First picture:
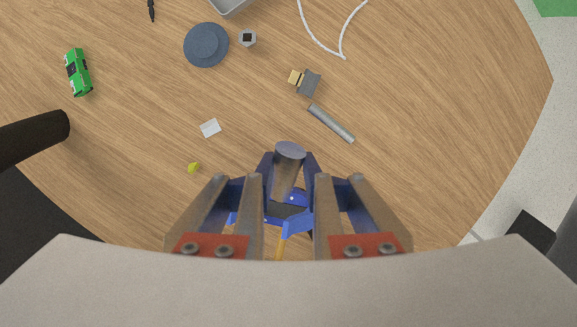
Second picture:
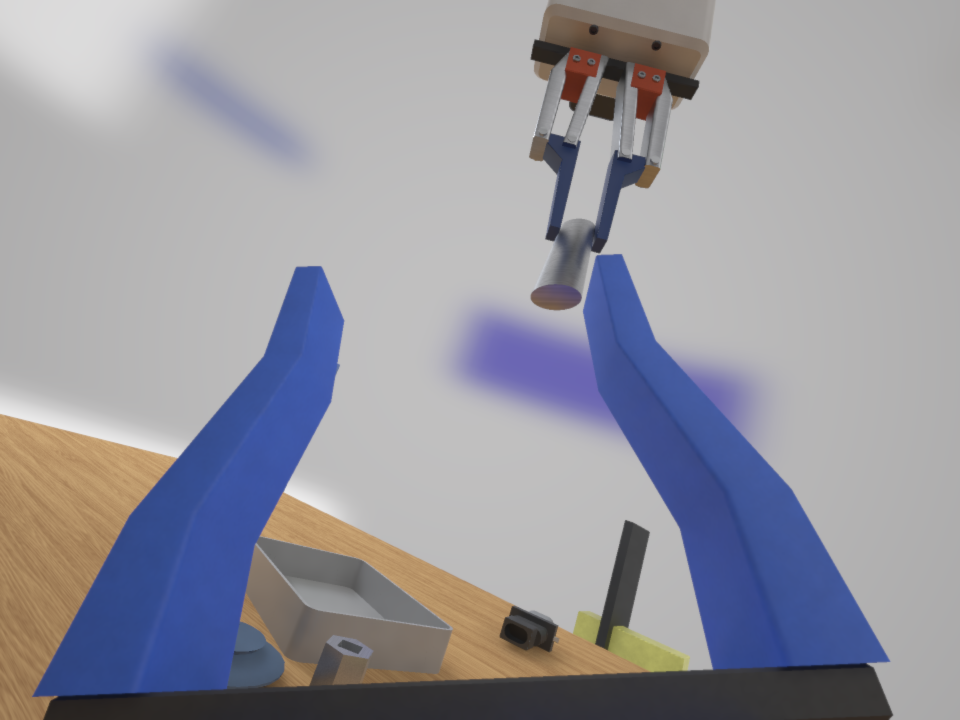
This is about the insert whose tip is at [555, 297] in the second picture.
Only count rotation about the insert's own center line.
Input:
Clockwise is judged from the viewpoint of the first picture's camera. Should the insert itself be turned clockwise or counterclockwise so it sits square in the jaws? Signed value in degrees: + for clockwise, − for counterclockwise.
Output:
-17.7
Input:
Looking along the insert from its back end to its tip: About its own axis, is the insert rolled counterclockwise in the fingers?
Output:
no
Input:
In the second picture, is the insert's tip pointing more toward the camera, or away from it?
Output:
toward
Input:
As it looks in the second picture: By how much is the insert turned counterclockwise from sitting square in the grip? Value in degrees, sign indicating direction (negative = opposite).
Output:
17.7
